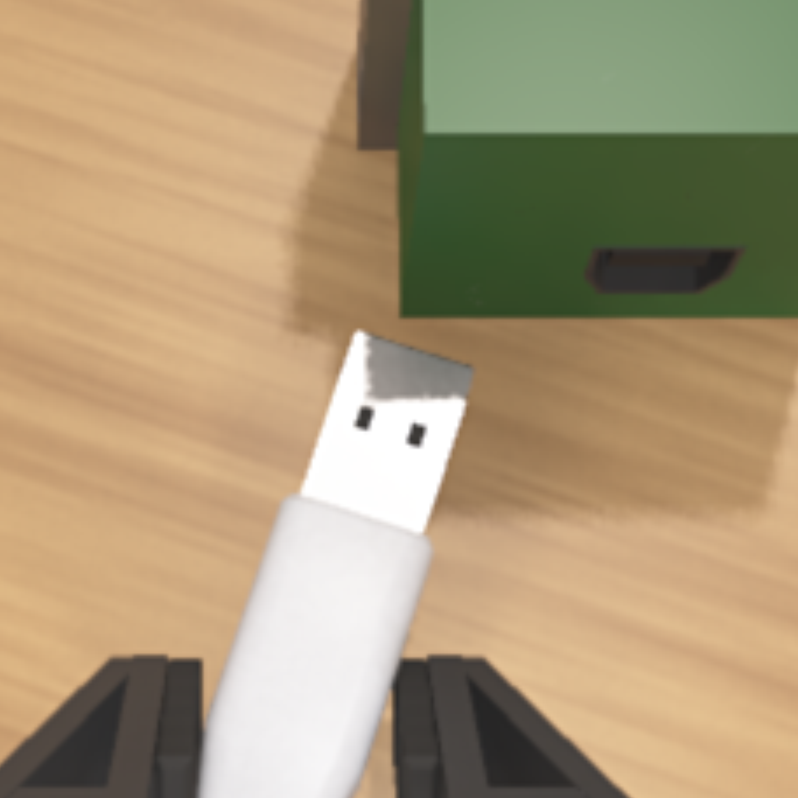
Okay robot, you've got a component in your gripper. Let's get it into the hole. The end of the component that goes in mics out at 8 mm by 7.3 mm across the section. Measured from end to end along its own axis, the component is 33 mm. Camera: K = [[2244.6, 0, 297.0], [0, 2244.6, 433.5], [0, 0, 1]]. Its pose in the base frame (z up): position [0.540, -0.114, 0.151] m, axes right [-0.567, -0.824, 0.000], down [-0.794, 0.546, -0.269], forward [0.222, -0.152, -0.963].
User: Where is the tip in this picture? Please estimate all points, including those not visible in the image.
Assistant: (414, 365)
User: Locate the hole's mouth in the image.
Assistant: (658, 271)
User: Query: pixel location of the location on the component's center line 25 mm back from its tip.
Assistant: (295, 719)
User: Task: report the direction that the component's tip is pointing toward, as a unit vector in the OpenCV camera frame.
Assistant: [0.32, -0.91, 0.27]
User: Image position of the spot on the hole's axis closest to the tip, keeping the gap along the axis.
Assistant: (662, 345)
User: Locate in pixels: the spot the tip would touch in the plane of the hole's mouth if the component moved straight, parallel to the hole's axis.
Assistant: (413, 292)
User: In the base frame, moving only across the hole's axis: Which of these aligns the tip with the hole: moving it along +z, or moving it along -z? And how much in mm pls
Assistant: +z, 4 mm
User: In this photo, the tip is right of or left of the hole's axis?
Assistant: left
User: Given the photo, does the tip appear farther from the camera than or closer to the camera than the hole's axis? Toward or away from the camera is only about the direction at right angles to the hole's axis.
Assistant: farther
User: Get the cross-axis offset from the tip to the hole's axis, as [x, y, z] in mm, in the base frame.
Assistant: [-9.0, -13.1, 4.3]
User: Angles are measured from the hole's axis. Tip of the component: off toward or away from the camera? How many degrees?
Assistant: Away, 3°
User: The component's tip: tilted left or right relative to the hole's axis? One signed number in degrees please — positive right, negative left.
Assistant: 18
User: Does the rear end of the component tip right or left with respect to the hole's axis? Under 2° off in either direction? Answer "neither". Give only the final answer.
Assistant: left
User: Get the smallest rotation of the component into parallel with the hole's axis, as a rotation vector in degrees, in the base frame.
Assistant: [-1, -1, 18]
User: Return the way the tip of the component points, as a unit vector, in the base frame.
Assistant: [0.60, -0.80, -0.02]
